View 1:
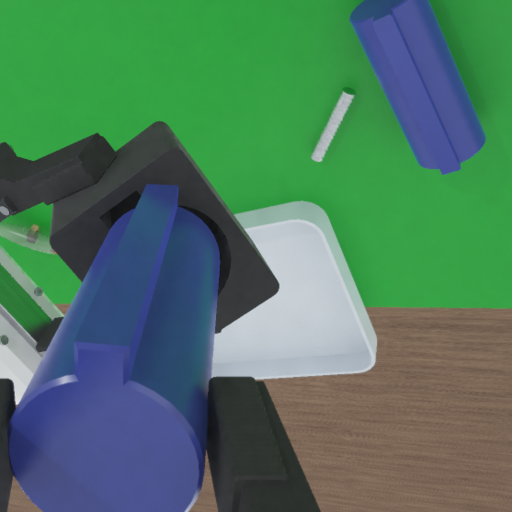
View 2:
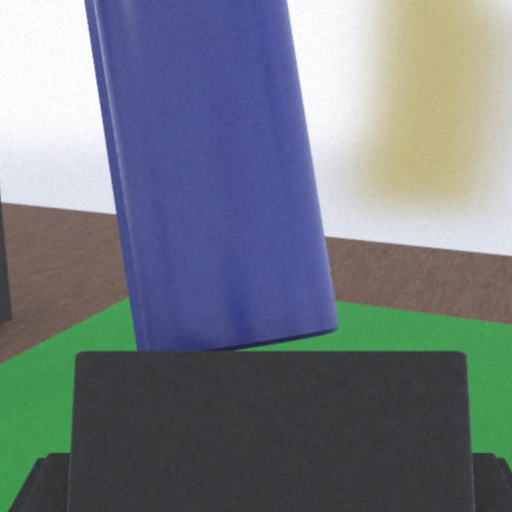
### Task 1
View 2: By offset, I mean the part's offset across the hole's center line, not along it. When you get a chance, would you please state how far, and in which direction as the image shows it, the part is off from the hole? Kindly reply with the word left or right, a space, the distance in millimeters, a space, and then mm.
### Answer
left 5.3 mm
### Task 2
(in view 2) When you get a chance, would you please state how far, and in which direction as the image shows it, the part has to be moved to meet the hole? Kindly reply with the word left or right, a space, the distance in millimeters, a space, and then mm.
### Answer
right 5.3 mm
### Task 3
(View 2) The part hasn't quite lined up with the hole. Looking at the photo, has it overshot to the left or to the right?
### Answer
It has overshot to the left.
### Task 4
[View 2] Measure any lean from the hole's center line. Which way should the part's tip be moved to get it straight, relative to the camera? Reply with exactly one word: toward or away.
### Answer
toward
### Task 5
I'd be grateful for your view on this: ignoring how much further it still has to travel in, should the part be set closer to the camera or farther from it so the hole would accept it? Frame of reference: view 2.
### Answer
closer
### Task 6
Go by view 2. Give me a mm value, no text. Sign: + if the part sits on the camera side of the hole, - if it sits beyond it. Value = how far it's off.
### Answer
-0.7
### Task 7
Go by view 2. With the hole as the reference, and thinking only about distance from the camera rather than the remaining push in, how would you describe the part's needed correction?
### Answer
Closer to the camera
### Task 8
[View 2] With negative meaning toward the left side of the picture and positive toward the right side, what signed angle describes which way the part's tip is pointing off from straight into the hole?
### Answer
+9°
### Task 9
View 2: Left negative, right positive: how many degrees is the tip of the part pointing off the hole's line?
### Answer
9°
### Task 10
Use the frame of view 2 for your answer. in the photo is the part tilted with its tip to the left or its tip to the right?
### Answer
right
